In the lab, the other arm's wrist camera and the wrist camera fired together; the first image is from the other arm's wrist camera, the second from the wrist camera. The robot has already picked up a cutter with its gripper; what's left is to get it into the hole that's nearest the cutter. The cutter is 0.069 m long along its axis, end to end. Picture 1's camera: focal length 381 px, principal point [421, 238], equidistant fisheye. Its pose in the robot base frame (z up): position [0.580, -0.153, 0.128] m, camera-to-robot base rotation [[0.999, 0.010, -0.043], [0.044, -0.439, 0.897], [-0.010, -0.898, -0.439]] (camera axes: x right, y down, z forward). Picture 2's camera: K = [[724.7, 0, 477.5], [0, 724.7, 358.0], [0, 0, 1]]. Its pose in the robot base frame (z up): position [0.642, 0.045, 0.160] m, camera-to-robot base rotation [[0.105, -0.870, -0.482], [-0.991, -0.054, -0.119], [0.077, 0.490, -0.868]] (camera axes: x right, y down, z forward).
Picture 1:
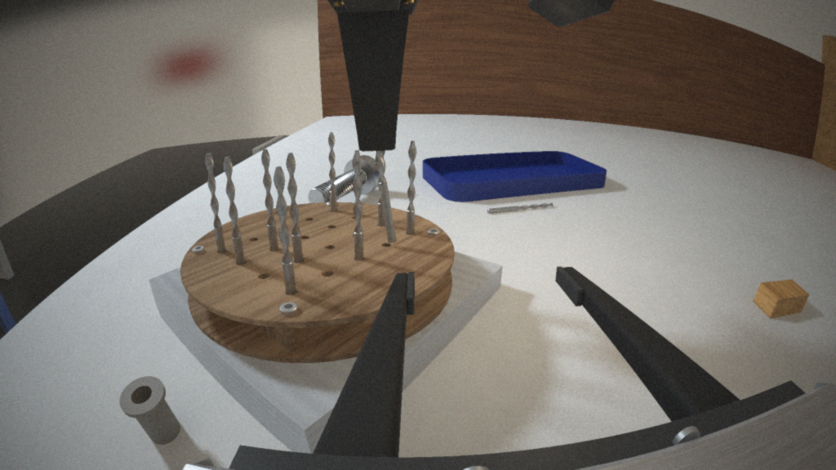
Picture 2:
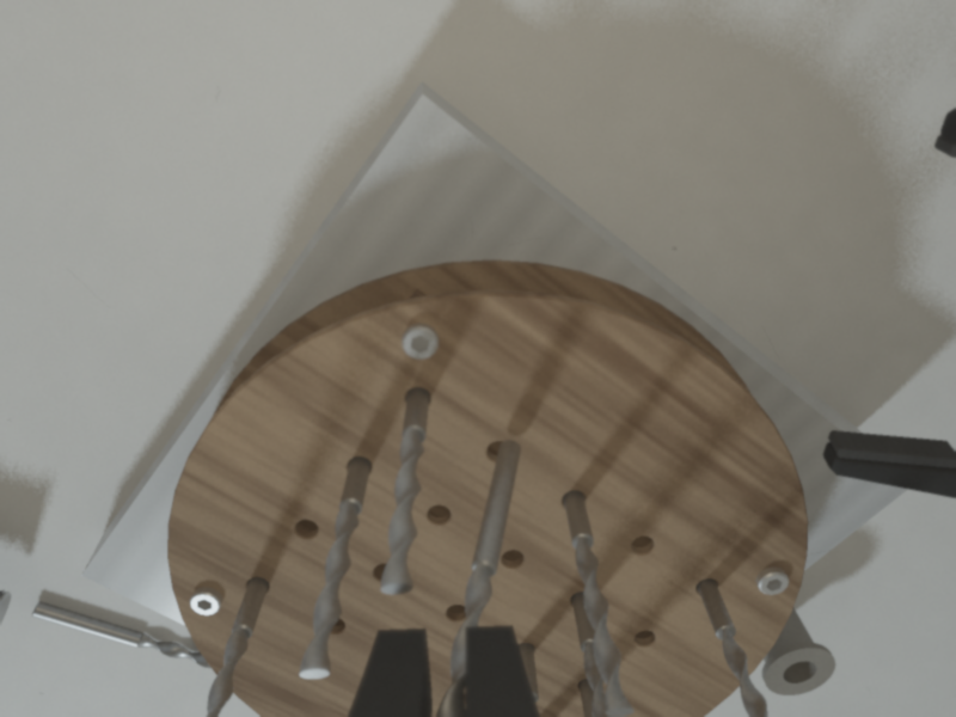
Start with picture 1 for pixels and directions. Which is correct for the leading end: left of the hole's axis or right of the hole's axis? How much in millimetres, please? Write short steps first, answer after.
Leading end at [392, 242], hole at [386, 244]
Gap along the axis ≈ 2.5 mm
Pushed straight in, it lands at [392, 246]
Its miss has a component of 5.6 px right
Scale that way ≈ 1.94 px/mm
Offset = 5.6 / 1.94 = 2.9 mm
Answer: right, 2.9 mm
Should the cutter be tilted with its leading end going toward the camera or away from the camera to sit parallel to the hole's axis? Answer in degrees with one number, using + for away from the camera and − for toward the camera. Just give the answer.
12
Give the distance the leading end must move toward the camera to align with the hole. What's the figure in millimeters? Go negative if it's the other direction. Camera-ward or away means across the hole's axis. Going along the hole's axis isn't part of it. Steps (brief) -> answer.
Picture 1: leading end at [392, 242], hole at [386, 244]
Picture 2: leading end at [510, 446], hole at [499, 451]
Let g be the gap along the axis, d the offset away from picture 1's camera, and s the offset to the right in picture 1
s ≈ 2.9 mm
In picture 1 it looks 1.4 mm out along the axis: 0.92 g + 0.4 d = 1.4
In picture 2 it looks 2.4 mm across the axis (right is positive): -1.0 d + 0.06 s = 2.4
Solving: g = 2.5 mm, d = -2.2 mm
Answer: -2.2
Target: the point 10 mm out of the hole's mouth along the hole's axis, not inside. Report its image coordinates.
[386, 226]
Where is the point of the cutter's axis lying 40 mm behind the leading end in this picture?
[379, 164]
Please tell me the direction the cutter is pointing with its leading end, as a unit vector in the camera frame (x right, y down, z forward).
[0.15, 0.97, 0.19]
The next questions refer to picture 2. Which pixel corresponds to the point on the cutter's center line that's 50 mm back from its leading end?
[460, 676]
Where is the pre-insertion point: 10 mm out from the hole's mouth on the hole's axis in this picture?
[501, 480]
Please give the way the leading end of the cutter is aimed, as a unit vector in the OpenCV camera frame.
[0.18, -0.58, 0.79]
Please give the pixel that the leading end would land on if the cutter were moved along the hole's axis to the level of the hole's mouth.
[510, 439]
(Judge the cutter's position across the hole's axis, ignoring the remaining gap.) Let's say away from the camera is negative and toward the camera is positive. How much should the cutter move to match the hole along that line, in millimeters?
-2.7 mm
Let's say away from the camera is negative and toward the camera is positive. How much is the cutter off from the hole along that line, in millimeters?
+2.7 mm
